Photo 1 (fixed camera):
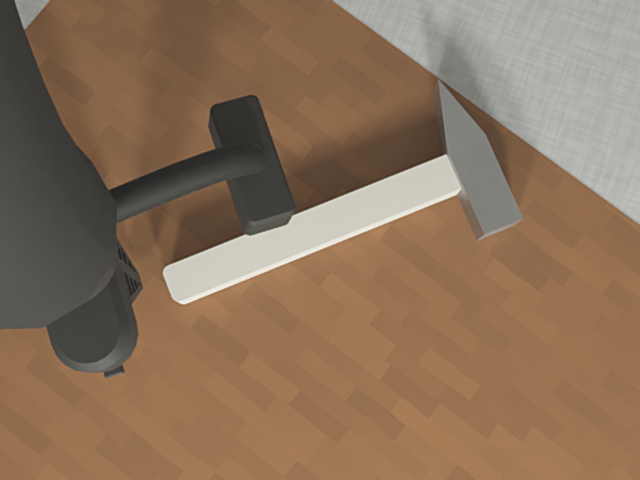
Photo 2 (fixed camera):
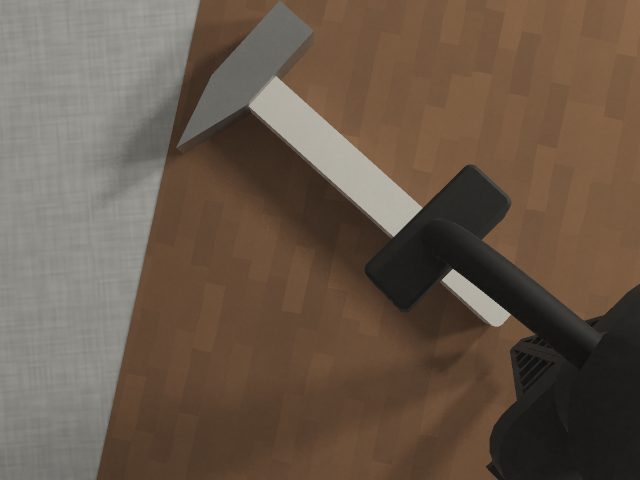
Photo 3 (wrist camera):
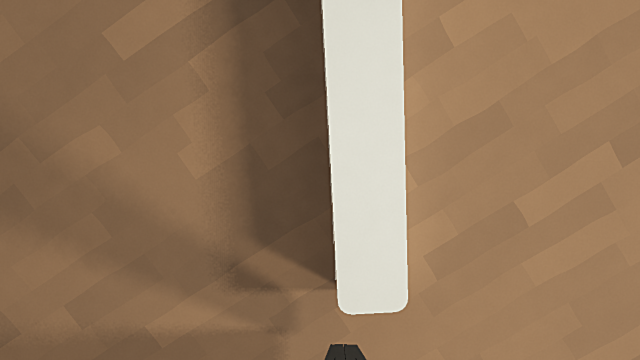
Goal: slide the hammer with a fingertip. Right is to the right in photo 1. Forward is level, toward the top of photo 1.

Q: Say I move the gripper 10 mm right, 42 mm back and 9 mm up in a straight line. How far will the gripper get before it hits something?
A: All the way
